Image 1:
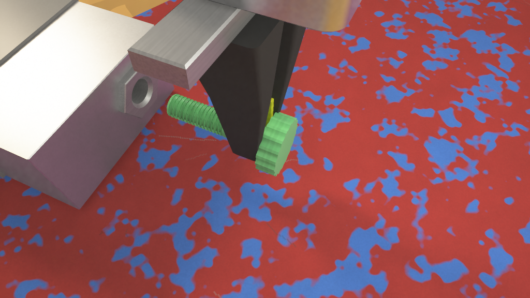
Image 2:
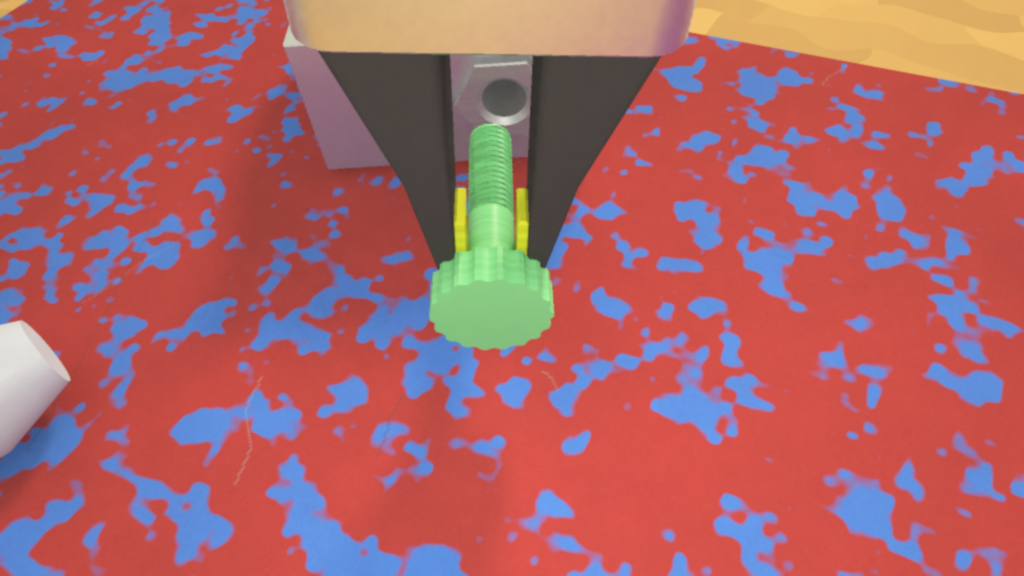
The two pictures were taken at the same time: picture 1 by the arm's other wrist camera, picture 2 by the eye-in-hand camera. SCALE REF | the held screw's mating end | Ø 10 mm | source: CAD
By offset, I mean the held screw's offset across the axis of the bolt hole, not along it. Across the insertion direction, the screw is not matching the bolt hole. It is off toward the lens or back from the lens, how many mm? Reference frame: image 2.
Toward the lens, 3.5 mm.

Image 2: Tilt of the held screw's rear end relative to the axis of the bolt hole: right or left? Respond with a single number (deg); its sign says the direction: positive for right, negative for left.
0

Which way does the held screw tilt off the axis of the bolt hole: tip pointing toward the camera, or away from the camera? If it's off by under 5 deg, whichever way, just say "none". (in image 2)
none

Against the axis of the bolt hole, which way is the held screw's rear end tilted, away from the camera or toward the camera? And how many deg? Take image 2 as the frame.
Away, 2 deg
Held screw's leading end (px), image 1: (173, 104)
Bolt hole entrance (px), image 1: (142, 92)
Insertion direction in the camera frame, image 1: [-0.91, -0.34, 0.23]
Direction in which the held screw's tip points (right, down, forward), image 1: [-0.91, -0.35, 0.20]
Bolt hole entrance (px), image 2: (504, 102)
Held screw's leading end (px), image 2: (490, 139)
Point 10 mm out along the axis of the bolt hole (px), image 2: (504, 127)
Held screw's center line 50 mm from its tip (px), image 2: (491, 313)
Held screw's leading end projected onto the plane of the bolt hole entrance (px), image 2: (490, 90)
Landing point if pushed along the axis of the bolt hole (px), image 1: (135, 91)
